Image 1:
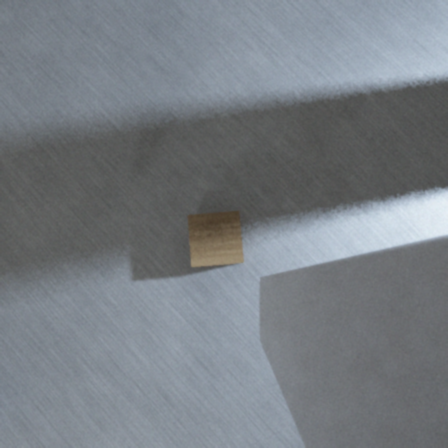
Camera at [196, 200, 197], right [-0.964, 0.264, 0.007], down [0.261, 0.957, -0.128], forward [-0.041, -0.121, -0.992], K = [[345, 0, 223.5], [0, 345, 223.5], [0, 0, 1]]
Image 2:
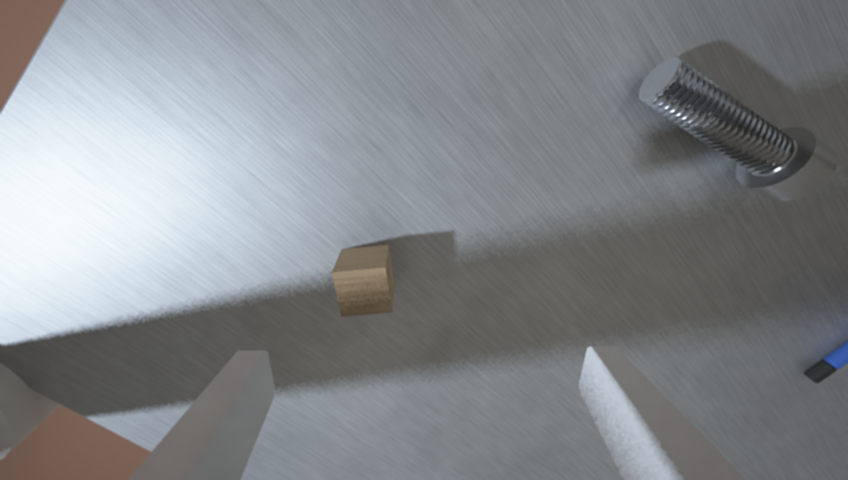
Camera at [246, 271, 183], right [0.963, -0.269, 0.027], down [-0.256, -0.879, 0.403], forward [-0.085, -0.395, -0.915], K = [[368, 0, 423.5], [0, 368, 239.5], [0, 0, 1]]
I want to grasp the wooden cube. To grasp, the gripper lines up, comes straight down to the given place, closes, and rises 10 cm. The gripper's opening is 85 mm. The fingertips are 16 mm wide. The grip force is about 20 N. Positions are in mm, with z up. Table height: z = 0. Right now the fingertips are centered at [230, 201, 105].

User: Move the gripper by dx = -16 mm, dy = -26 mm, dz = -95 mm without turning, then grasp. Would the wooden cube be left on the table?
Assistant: No

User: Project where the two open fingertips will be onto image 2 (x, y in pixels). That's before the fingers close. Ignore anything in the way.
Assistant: [326, 284] and [484, 283]

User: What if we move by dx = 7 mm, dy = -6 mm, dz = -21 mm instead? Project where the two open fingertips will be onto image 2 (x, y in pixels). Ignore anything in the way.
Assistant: [322, 331] and [579, 328]
